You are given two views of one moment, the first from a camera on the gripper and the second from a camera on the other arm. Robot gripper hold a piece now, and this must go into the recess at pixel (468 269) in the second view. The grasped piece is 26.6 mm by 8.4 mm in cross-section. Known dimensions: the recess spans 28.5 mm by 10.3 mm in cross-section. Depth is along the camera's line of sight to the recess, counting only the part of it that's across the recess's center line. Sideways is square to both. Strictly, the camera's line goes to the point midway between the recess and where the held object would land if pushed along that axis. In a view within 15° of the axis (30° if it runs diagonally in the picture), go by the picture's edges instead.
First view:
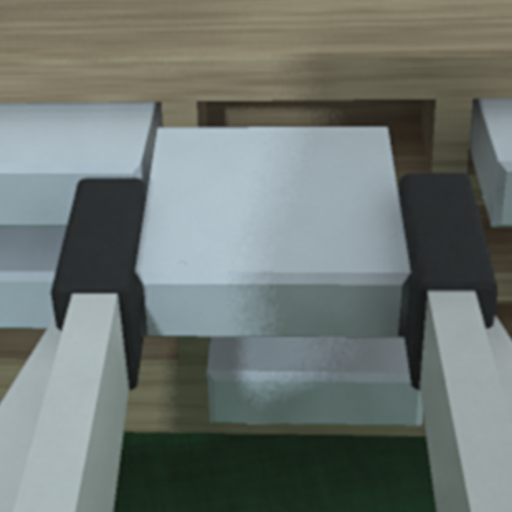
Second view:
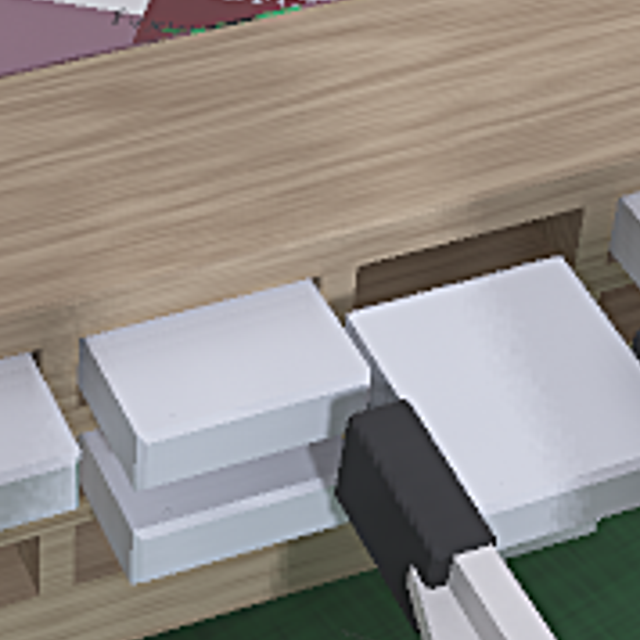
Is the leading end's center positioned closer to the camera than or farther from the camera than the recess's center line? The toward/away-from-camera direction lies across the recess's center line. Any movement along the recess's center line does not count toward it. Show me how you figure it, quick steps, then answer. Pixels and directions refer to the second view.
The second view: leading end at [446, 305], recess at [468, 269]
The first view: leading end at [271, 153], recess at [315, 138]
Let g be the gap along the axis, d the offset away from the second view's camera, and s the offset to the right in the second view
s ≈ -4.3 mm
In the second view it looks 1.7 mm out along the axis: 0.79 g + 0.61 d + 0.01 s = 1.7
In the first view it looks -5.2 mm across the axis (right is positive): 0.49 d + 0.87 s = -5.2
Solving: g = 4.5 mm, d = -3.0 mm
Final answer: Closer

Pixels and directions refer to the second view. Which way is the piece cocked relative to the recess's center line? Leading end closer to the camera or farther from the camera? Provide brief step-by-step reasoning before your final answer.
If it were straight, the piece would be seen about 53° from end-on
It's seen about 57° from end-on
Its back end leans 57 - 53 = 4° farther from the camera, so its leading end points closer to the camera
Final answer: Closer

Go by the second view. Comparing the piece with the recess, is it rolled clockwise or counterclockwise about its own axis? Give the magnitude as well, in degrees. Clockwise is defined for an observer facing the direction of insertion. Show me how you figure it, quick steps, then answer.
Across its leading end, its midline runs from [345, 333] to [544, 278]
Matched to the recess, that would run from [345, 334] to [544, 277]
So it's rolled about 1° clockwise
Final answer: Clockwise, 1 degree

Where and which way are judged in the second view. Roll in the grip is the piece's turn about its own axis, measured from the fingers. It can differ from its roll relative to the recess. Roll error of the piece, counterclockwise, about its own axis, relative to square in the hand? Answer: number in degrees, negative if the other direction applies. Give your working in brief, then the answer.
Across its leading end, its midline runs from [345, 333] to [544, 278]
Square in the fingers, that would run from [345, 334] to [544, 277]
So it's rolled about 1° clockwise
Final answer: -1

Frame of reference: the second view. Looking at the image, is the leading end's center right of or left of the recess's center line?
Left

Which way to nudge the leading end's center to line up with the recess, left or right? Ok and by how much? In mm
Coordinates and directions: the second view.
Right, 4.3 mm
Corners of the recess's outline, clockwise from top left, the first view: [196, 101], [436, 98], [431, 174], [200, 175]
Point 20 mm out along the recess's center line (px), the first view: [317, 223]
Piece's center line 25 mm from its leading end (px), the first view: [272, 288]
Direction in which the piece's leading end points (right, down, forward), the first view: [0.05, -0.57, 0.82]
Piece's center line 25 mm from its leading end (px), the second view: [563, 479]
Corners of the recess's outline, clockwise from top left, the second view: [357, 266], [585, 206], [573, 273], [350, 333]
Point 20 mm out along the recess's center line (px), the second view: [559, 392]
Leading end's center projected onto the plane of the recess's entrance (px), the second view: [427, 279]
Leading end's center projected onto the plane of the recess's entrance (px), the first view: [272, 137]
